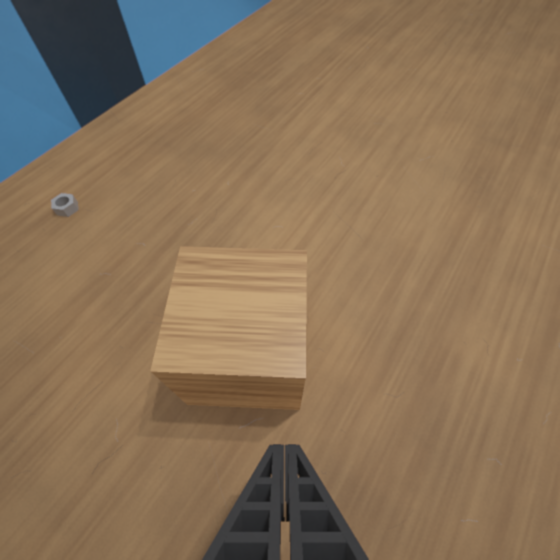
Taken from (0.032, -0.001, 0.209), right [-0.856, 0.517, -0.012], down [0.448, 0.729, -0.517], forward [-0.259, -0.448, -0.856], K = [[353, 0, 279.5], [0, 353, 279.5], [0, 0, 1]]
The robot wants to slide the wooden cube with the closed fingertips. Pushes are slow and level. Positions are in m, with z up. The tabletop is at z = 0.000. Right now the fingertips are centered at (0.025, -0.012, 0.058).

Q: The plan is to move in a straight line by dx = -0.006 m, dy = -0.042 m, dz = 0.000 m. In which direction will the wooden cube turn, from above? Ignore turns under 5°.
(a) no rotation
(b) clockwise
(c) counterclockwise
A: a
